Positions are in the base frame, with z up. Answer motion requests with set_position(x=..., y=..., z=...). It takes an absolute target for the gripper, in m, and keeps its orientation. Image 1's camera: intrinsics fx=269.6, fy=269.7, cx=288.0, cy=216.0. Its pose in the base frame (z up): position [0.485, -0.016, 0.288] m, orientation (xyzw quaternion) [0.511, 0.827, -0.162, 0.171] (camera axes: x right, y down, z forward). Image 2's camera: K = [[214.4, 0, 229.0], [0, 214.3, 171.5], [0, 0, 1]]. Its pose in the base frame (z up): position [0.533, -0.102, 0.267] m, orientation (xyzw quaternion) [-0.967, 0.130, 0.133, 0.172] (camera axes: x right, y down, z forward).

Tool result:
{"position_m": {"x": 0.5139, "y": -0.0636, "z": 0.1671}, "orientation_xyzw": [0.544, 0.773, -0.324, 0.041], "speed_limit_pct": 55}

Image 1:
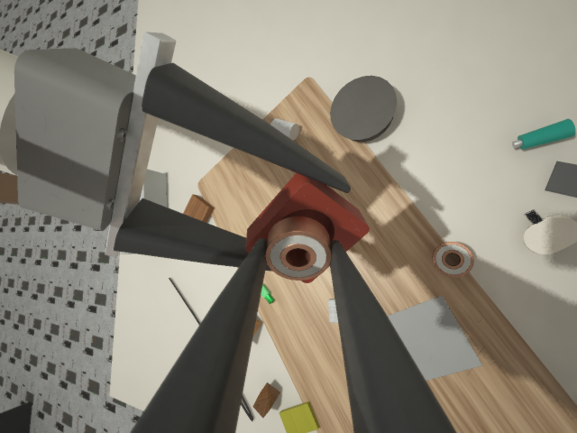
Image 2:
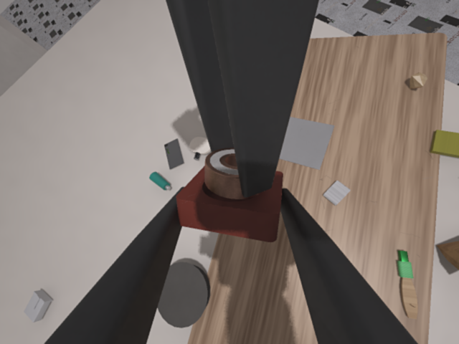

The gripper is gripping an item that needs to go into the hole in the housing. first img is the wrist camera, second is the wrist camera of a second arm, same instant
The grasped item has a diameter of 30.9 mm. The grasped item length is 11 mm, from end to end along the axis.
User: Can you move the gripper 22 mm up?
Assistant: set_position(x=0.5139, y=-0.0636, z=0.1891)

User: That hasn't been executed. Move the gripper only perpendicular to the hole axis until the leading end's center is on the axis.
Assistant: set_position(x=0.5121, y=-0.0609, z=0.1654)

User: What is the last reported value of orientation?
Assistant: [0.544, 0.773, -0.324, 0.041]
